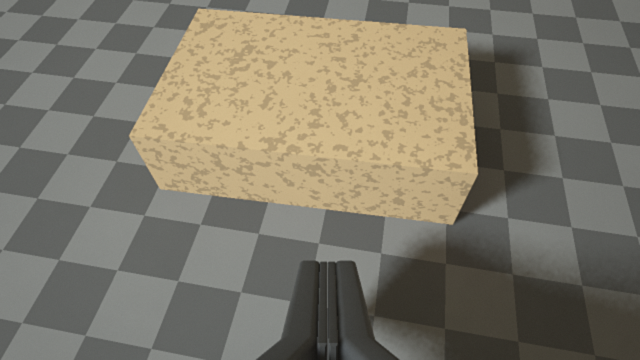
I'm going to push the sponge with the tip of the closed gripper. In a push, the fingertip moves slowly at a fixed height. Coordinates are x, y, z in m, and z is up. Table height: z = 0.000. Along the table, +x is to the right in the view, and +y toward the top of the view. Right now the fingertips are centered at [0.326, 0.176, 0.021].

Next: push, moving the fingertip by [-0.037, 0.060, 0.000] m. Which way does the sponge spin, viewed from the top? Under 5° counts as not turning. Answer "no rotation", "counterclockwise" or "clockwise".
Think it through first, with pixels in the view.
The push goes from [327, 299] to [219, 130].
In the view, it goes mostly up.
The center of mass is at [315, 107]. Projected to the push's height, it's at [314, 95].
The push's line passes left of the center of mass.
Pushing up, left of the center of mass, turns it clockwise.
Answer: clockwise

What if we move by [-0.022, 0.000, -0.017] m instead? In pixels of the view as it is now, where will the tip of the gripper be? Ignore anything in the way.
[254, 319]

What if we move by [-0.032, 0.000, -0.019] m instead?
[222, 321]

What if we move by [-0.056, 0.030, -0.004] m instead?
[149, 209]
